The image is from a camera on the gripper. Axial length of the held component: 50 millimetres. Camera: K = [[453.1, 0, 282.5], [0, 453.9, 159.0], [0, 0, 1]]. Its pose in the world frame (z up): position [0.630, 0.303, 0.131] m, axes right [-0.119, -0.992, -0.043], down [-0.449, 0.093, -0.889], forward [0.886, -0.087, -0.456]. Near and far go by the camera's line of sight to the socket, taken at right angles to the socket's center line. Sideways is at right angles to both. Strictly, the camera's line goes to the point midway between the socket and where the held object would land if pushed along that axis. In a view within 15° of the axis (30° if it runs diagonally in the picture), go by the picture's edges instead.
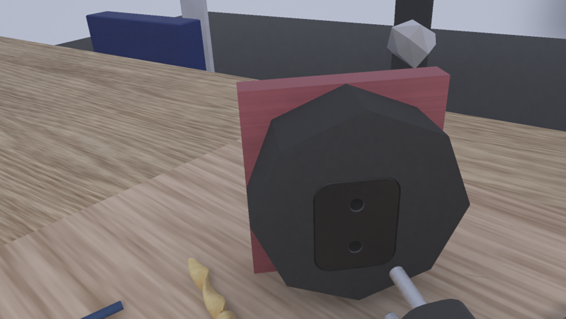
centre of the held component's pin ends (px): (392, 294)
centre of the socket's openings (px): (356, 226)
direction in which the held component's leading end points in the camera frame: [-0.26, -0.48, 0.84]
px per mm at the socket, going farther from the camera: 2.1
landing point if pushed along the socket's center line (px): (358, 222)
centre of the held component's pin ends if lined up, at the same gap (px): (389, 299)
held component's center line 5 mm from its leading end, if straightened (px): (398, 306)

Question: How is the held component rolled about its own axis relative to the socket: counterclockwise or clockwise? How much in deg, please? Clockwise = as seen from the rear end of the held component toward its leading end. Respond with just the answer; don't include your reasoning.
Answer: 0°

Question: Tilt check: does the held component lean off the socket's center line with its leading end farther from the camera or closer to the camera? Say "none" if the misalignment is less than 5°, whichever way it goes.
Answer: closer

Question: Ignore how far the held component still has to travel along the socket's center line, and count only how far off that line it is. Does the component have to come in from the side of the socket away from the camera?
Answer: No

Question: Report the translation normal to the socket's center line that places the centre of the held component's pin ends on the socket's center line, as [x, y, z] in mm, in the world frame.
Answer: [0.0, 0.8, -1.9]

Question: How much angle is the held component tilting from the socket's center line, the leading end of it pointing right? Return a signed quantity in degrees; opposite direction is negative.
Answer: -6

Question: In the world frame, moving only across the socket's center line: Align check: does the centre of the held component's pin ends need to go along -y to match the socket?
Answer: no

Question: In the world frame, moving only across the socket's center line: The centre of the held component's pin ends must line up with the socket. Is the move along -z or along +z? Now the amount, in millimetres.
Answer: 1.9 mm -z

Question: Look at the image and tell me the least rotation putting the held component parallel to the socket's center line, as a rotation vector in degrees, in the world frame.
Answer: [0, 3, -8]
